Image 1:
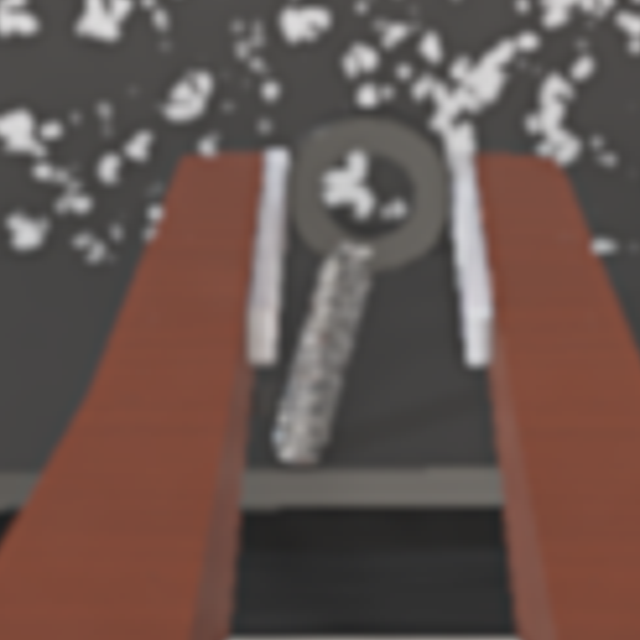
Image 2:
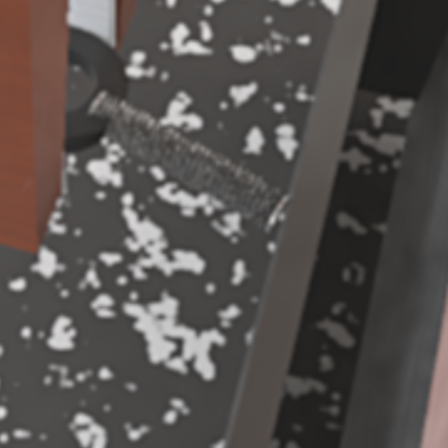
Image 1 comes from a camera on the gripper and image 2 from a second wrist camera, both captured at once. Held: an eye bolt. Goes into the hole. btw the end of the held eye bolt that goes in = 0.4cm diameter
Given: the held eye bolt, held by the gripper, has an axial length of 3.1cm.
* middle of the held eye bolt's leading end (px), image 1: (297, 449)
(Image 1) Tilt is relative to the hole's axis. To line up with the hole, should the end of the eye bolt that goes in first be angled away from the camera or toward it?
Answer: toward
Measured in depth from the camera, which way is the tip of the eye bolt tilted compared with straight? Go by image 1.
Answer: Away from the camera
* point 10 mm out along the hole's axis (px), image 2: (165, 268)
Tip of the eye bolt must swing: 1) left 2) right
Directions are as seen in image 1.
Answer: 2
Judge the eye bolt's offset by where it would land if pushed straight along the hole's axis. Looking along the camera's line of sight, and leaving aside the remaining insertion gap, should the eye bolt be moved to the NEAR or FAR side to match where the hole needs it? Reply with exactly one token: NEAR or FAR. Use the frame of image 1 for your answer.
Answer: FAR
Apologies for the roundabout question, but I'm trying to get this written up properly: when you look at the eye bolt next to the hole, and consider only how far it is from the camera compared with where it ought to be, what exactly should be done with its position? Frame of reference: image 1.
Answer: Move it farther from the camera
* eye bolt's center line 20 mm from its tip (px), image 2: (93, 107)
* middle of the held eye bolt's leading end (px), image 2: (279, 214)
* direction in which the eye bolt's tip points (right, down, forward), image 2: [0.83, 0.51, -0.22]
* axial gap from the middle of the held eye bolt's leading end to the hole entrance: 0.7 mm
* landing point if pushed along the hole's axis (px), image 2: (287, 215)
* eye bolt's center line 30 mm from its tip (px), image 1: (387, 123)
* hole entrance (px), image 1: (263, 401)
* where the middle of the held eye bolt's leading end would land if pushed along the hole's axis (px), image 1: (297, 456)
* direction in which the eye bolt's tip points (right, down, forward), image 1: [-0.23, 0.94, 0.26]
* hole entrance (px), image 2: (265, 294)
